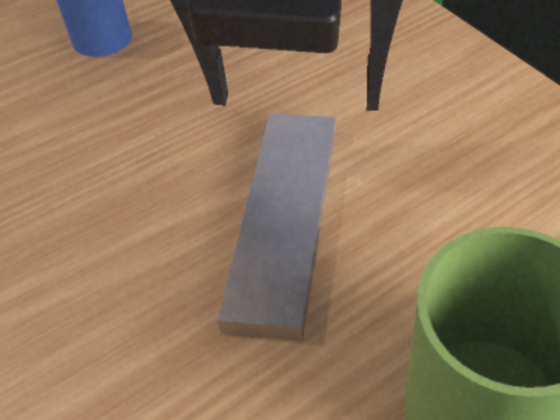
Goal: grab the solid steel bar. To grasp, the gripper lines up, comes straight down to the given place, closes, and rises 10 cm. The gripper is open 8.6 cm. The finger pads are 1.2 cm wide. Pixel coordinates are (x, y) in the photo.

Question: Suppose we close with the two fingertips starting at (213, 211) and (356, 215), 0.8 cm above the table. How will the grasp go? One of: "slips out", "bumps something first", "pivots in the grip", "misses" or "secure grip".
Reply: secure grip
